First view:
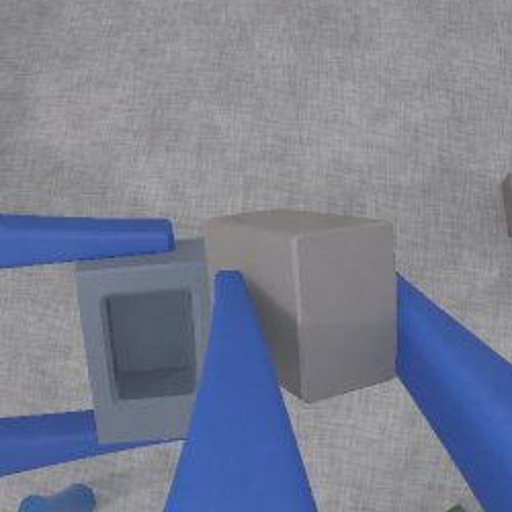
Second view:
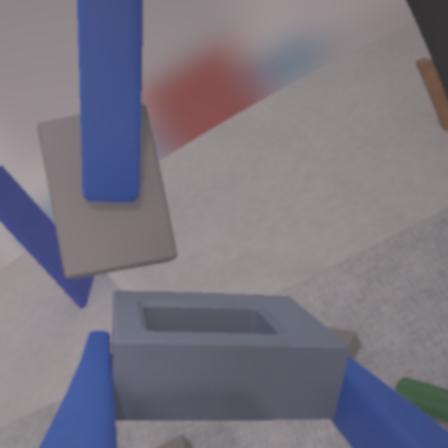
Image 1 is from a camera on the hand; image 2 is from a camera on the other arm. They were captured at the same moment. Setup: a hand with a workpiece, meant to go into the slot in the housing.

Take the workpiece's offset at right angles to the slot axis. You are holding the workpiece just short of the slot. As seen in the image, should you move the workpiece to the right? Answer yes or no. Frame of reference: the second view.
Yes
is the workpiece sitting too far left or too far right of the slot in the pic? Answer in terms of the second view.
too far left
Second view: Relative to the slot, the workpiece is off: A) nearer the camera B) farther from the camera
B
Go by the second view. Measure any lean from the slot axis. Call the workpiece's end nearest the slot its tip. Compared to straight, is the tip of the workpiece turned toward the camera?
Yes
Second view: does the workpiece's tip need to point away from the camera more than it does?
yes
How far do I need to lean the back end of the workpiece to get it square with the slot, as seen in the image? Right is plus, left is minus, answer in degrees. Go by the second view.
13°
